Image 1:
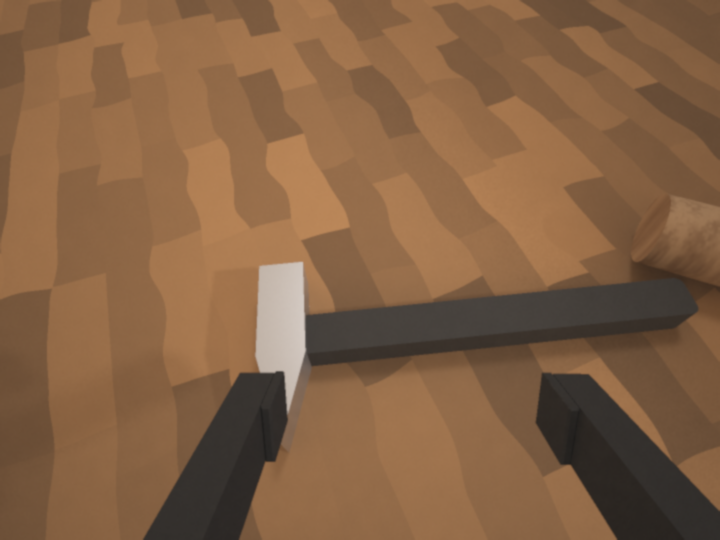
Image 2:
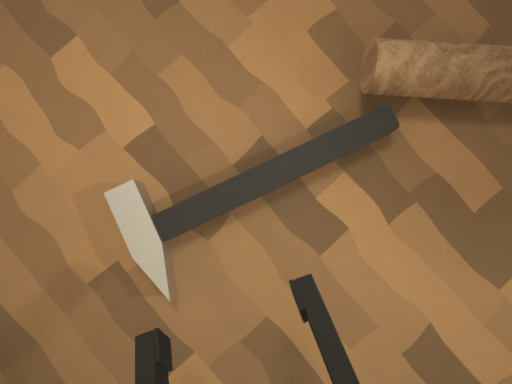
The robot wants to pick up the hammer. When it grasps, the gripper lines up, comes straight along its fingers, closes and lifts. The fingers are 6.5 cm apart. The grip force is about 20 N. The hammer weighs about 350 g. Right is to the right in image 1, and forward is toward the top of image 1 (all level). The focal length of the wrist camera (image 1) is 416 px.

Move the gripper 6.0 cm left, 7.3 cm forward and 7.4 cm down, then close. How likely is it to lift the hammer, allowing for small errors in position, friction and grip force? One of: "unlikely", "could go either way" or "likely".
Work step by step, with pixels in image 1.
Open fingertips: [208, 295] and [335, 295]
Their height above the table: 2.6 cm
Way in: clear.
The fingers overlap it by 0.5 cm from their tips.
Width at the pads: 2.3 cm
Once gripped, the pads press on it about 10° from head-on.
Weight: about 350 g
Center of mass: [312, 333]
The pads can hold that.
Answer: likely
